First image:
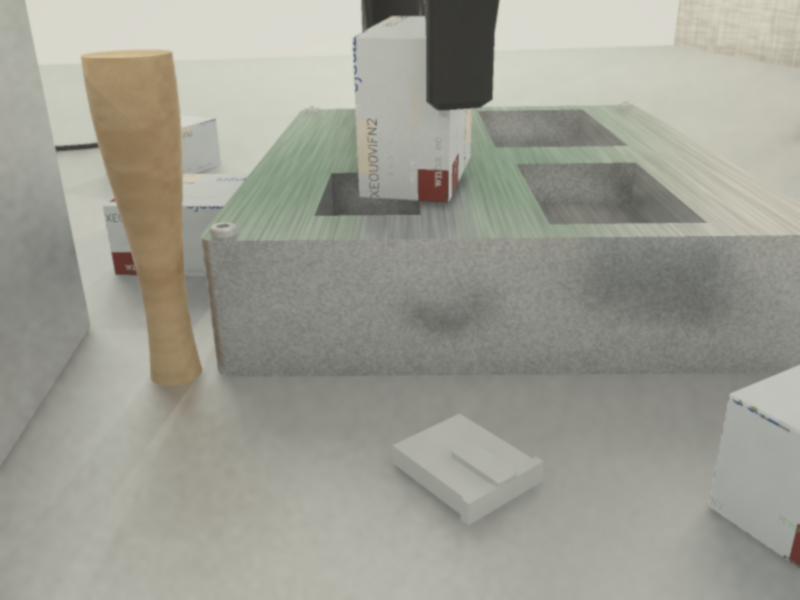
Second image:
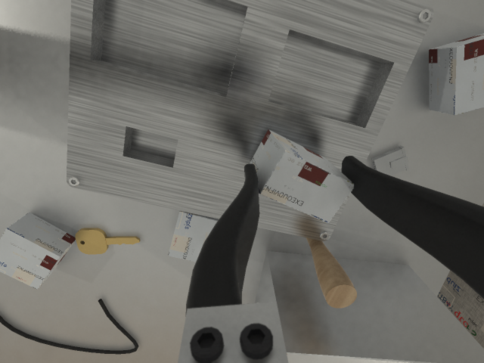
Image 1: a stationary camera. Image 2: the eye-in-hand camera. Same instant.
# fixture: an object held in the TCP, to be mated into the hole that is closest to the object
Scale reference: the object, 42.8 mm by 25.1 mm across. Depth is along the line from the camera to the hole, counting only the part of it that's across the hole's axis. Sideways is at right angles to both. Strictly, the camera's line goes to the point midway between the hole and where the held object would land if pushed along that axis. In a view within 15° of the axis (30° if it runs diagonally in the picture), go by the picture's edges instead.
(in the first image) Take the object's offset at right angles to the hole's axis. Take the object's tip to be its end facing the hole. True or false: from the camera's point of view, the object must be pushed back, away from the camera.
False
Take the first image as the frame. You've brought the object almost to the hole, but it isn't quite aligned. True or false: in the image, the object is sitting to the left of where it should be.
False
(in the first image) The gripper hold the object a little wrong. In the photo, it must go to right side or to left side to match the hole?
Left side
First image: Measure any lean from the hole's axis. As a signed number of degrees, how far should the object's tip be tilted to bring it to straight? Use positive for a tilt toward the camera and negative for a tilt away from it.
+3.6°
